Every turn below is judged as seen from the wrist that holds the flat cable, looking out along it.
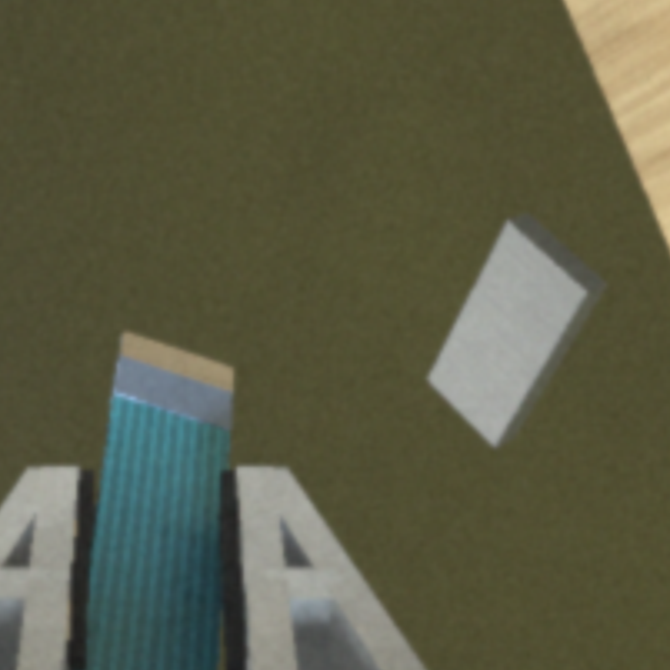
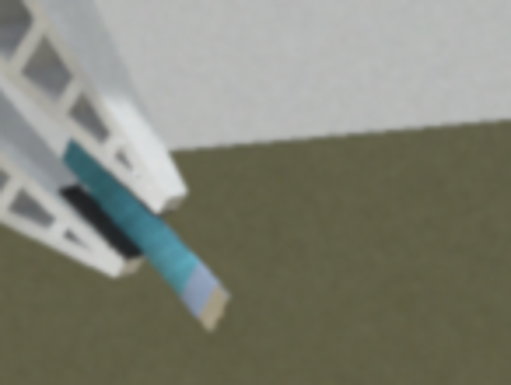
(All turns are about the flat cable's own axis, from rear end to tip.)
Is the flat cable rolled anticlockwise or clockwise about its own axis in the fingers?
Clockwise

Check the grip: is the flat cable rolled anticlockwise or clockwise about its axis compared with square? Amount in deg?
Clockwise, 20°
